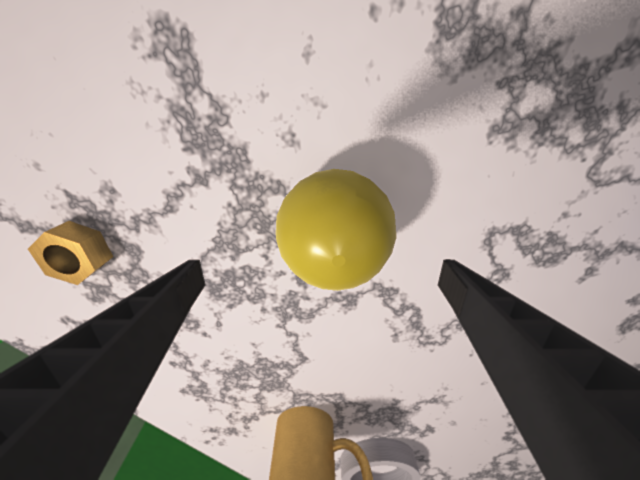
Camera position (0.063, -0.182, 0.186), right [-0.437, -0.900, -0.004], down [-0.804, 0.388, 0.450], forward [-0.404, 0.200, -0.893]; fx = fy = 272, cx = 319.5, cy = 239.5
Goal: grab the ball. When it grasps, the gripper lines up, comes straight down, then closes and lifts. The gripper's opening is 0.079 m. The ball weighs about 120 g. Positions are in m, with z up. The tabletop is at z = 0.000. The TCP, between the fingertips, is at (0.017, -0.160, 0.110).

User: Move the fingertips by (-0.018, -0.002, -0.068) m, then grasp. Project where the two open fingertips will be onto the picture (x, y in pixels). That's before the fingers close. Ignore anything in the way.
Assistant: (269, 230) and (405, 230)

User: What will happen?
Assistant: It's held firmly, and lifts cleanly.

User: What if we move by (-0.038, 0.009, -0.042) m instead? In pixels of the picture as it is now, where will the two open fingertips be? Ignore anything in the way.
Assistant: (262, 288) and (410, 288)

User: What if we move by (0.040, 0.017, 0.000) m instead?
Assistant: (69, 189) and (344, 189)

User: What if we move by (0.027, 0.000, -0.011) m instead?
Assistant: (166, 191) and (405, 190)

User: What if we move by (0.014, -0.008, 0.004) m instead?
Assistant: (189, 235) and (460, 234)
